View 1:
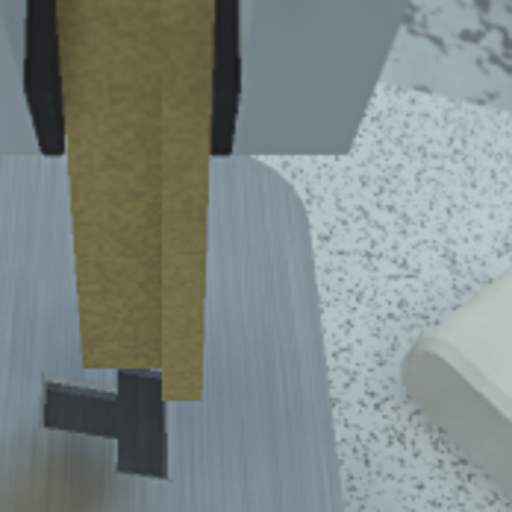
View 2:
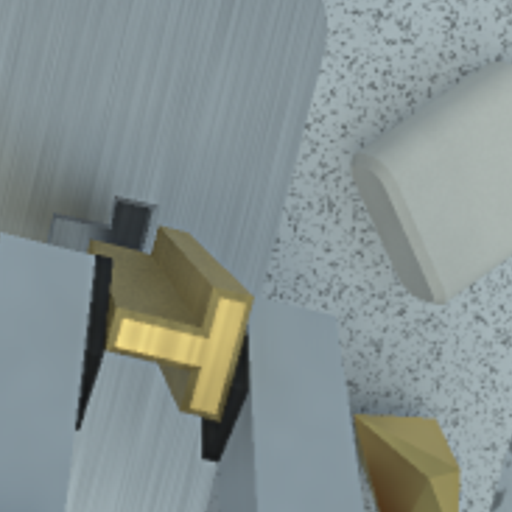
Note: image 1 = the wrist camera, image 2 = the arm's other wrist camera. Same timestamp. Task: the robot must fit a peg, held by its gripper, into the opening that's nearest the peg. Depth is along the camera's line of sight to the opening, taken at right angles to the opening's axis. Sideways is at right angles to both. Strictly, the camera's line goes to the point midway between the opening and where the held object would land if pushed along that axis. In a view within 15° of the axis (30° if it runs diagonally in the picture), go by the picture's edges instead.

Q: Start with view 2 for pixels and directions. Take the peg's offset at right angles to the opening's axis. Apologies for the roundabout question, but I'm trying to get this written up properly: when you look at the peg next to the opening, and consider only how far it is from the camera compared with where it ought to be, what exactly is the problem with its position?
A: It's too far from the camera

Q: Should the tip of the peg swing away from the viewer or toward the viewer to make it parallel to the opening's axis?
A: toward

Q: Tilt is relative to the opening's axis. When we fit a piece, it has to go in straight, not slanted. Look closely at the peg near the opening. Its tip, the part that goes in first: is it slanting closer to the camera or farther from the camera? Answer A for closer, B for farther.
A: B
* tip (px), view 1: [142, 355]
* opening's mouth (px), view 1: [108, 410]
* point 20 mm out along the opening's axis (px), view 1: [149, 328]
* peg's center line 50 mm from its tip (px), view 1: [136, 85]
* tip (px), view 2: [130, 265]
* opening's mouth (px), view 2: [98, 248]
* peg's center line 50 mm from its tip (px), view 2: [159, 317]
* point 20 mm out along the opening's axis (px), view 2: [139, 271]
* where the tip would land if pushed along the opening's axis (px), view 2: [103, 249]
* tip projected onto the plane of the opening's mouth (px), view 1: [114, 411]
